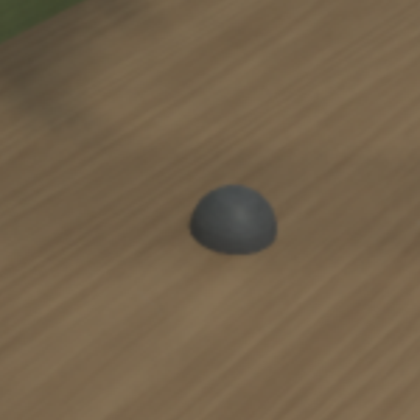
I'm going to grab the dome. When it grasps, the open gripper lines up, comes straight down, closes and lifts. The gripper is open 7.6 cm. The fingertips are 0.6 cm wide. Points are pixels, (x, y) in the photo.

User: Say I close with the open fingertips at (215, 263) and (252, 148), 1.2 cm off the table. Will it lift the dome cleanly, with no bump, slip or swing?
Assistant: No
